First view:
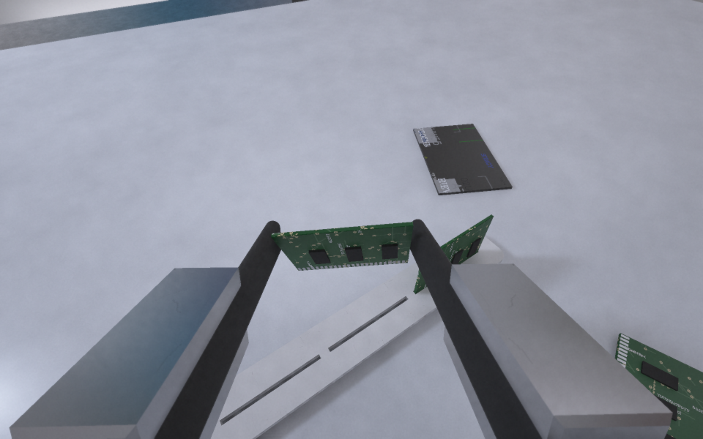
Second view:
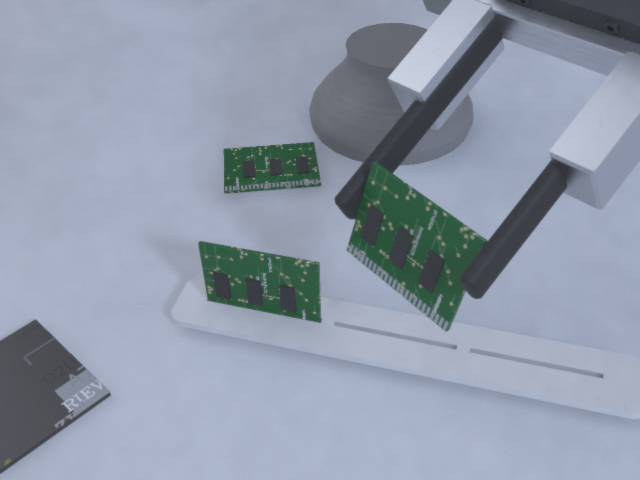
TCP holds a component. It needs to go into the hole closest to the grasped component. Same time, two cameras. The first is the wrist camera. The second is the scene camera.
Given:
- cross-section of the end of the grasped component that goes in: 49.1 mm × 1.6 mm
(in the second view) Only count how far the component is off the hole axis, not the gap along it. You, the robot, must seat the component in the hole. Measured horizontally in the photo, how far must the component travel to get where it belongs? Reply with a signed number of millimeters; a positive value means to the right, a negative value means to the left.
+1 mm
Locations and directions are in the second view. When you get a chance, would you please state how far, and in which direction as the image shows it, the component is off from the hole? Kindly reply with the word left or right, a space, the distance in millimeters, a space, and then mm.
left 1 mm
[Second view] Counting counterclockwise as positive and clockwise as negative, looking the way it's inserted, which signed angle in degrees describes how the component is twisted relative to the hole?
-32.4°
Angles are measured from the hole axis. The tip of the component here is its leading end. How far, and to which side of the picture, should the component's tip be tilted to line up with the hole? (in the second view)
12.8° to the right
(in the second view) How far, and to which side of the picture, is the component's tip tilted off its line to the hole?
12.8° to the left
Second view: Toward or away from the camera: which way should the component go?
Away from the camera
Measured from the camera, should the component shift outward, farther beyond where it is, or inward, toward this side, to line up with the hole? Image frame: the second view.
Outward
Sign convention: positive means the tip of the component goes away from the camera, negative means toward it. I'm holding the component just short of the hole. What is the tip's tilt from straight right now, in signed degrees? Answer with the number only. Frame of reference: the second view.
-7.8
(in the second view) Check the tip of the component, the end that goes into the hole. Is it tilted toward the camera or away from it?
Toward the camera
